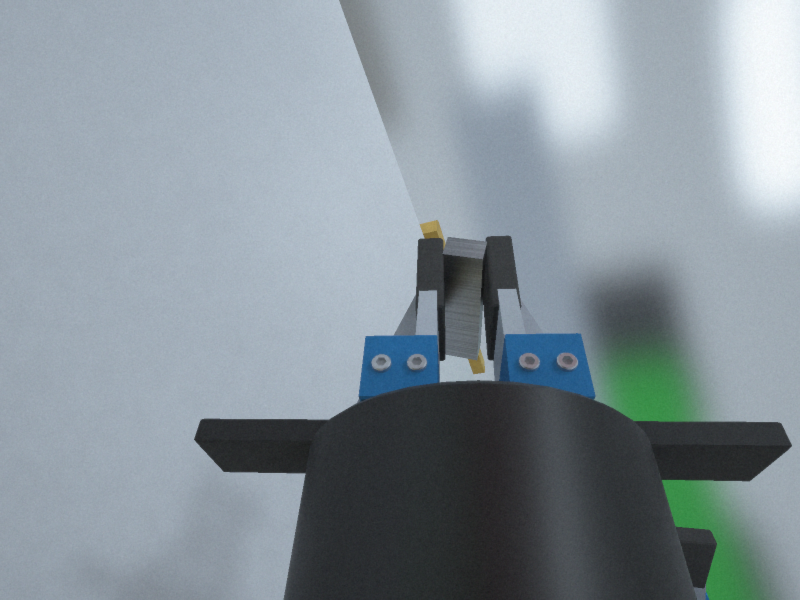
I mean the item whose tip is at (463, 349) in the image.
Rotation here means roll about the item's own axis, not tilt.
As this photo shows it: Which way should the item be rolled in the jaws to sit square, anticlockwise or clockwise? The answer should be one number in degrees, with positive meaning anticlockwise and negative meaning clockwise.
+13.0

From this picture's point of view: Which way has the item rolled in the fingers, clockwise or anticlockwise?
Clockwise

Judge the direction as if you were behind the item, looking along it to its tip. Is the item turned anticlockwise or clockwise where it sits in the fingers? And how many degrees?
13.0° clockwise

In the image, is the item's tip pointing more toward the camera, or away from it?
Away

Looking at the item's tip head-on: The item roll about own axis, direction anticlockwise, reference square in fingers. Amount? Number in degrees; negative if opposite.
+13.0
